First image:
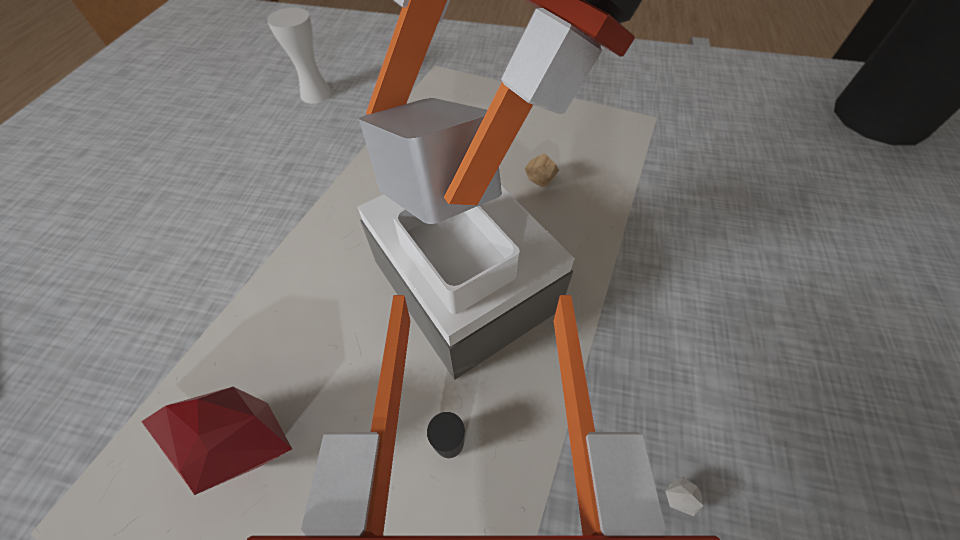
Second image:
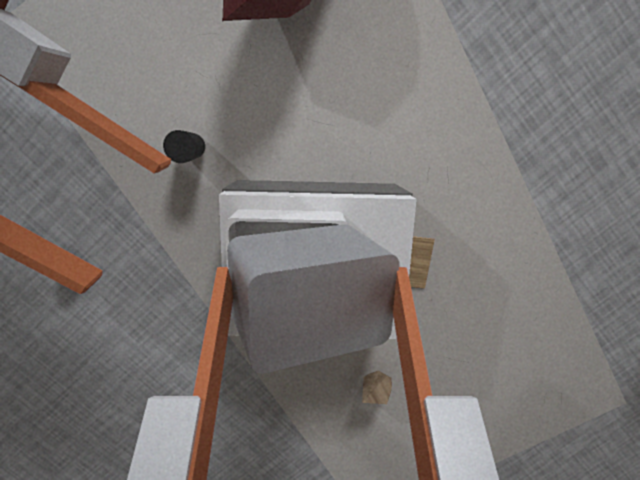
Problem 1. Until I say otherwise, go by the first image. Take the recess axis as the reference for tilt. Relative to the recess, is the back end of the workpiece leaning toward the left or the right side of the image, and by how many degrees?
Toward the left side, 5 degrees
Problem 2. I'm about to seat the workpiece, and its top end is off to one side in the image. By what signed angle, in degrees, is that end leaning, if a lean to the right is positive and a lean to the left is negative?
-5°
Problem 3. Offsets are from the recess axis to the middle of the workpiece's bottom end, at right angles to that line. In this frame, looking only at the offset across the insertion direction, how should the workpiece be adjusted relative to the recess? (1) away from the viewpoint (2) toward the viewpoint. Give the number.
2
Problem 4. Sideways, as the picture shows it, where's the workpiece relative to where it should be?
Too far left
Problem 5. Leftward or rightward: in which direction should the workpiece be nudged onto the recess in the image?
Rightward
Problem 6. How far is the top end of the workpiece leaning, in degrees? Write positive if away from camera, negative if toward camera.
+22°
